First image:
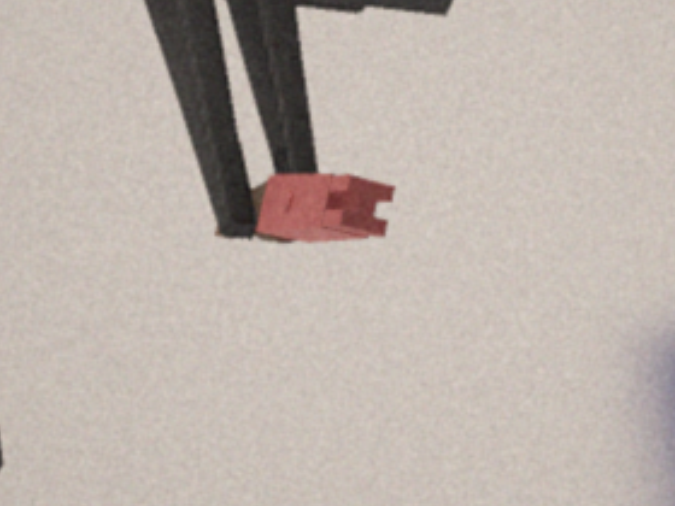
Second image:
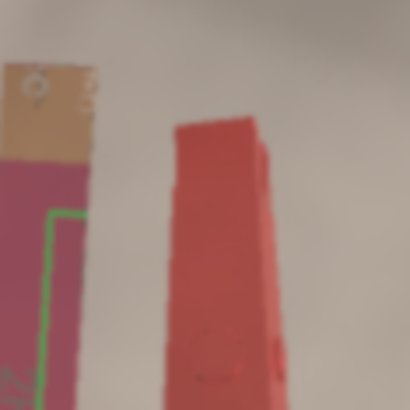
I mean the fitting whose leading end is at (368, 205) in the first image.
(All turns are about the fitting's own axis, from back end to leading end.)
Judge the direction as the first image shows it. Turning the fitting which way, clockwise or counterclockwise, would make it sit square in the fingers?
Counterclockwise
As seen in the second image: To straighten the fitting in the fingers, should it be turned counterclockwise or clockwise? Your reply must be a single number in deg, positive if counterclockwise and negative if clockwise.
-12
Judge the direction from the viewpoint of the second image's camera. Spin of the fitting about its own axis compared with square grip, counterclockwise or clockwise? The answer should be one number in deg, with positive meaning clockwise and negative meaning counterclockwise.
-12
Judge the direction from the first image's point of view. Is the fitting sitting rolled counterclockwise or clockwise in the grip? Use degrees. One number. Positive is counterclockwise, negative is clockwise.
-12
